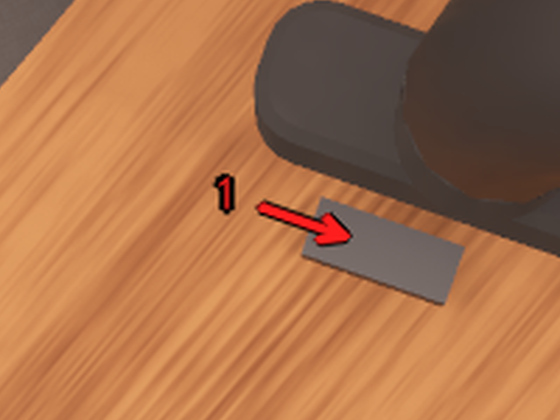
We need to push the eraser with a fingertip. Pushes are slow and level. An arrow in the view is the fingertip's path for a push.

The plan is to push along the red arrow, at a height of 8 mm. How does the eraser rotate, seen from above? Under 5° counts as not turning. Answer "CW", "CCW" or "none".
none

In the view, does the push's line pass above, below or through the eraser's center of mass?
Through it

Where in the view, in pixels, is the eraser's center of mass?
[382, 252]

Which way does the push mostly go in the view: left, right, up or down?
right

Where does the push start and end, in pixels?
From [262, 207] to [344, 236]
